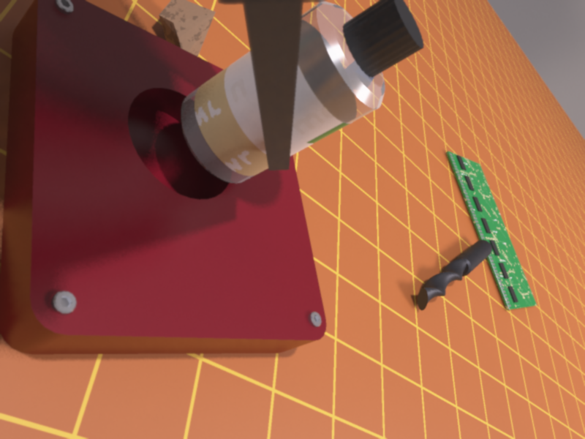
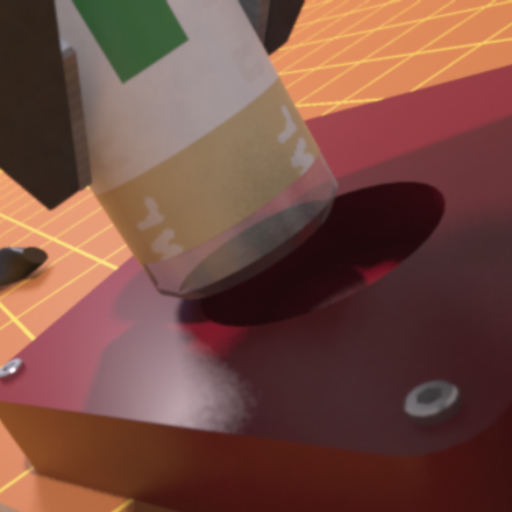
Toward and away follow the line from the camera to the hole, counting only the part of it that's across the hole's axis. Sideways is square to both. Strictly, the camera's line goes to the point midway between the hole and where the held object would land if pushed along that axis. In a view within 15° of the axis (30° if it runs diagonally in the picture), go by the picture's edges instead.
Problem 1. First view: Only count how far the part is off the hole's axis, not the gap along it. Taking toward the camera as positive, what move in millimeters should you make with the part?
7.0 mm
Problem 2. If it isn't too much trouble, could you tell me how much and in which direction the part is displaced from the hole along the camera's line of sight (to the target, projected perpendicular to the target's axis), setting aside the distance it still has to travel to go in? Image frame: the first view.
7.0 mm away from the camera
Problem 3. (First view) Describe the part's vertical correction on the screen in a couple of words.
Move it up
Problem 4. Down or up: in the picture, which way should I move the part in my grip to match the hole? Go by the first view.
up
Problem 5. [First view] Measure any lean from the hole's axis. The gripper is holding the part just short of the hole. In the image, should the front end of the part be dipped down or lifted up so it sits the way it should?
down
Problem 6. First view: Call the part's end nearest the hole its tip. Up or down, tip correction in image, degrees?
Down 5°
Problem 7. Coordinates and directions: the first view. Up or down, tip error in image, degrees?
Up 5°
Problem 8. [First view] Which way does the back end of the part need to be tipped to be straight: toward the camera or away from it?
The back end needs to be tipped toward the camera.
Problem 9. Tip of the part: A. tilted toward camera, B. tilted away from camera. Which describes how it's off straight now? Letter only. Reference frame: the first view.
A
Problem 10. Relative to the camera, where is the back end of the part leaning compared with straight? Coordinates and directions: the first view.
Away from the camera
